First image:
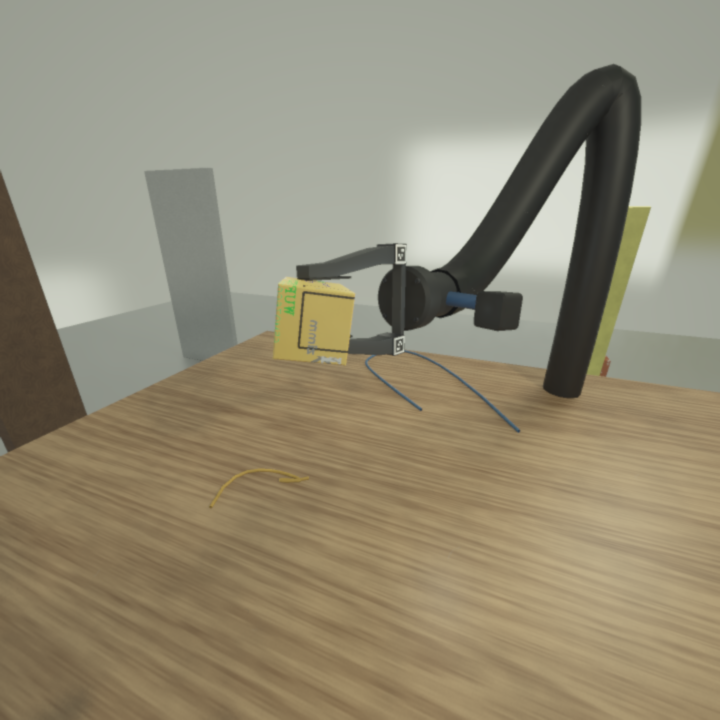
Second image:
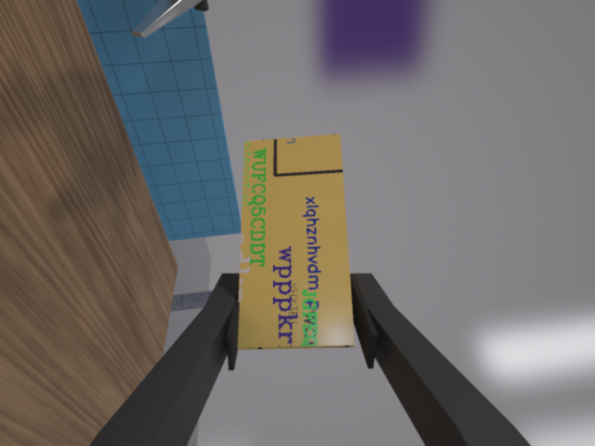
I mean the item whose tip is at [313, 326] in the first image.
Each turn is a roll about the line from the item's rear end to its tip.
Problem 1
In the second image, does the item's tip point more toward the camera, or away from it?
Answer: away
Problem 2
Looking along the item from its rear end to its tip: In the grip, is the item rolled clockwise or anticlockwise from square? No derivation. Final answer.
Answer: anticlockwise
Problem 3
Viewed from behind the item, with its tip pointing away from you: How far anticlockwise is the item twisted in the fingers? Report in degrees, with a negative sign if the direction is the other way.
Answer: +9
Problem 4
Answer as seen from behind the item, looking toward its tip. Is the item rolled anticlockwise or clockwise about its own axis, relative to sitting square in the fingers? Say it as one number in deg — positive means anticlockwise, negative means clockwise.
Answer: +9
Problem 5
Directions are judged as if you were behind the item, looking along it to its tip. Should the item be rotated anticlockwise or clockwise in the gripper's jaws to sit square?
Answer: clockwise
